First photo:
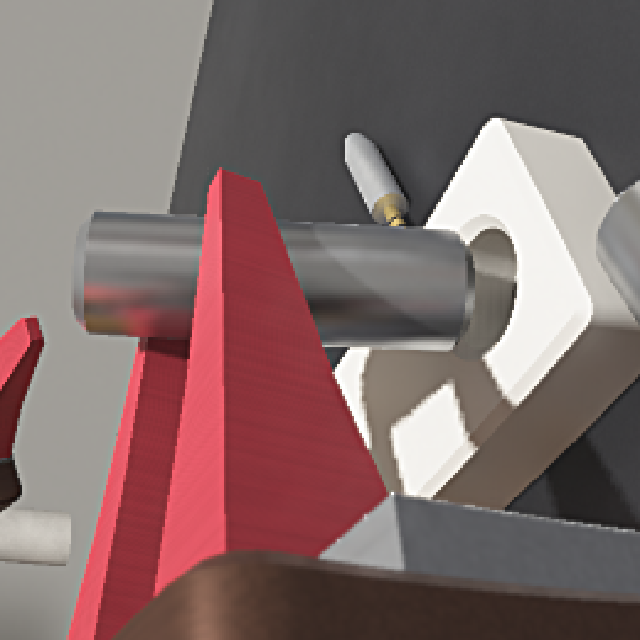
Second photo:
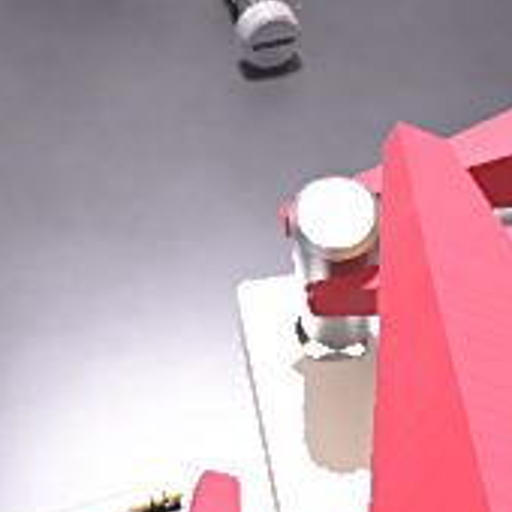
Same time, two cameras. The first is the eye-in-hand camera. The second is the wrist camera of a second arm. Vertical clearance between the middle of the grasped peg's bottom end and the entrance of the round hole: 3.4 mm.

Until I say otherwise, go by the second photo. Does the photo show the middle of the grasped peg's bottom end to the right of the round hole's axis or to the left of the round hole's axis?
Right
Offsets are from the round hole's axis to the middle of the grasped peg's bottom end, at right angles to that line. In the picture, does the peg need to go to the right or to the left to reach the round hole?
It needs to go to the left.
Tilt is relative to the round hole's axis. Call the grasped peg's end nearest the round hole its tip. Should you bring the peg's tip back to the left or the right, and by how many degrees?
The left, 3°
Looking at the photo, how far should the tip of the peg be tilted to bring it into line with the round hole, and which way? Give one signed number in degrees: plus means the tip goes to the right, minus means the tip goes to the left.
-3°
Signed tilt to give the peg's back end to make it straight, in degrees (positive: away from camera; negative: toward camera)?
+15°
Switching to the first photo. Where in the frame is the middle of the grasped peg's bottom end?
[460, 290]
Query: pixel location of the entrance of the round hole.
[475, 287]
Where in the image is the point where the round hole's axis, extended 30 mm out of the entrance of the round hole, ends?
[311, 265]
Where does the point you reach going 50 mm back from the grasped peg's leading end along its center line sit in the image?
[154, 275]
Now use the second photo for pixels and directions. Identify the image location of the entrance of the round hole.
[333, 325]
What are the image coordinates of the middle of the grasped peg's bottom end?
[338, 317]
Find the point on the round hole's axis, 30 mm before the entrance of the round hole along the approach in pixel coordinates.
[340, 255]
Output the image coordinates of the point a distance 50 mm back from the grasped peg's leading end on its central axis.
[336, 237]
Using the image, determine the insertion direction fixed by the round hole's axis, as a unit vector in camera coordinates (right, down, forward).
[-0.03, 0.59, 0.81]
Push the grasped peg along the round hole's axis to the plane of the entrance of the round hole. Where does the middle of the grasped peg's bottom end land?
[337, 324]
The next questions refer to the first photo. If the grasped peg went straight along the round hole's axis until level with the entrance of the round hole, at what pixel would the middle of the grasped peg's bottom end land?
[477, 292]
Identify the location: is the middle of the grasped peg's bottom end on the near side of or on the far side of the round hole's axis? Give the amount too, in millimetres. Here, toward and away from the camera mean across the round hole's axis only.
Near side, 1 mm
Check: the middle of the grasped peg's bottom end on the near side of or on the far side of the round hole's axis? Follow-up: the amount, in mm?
Near side, 1 mm
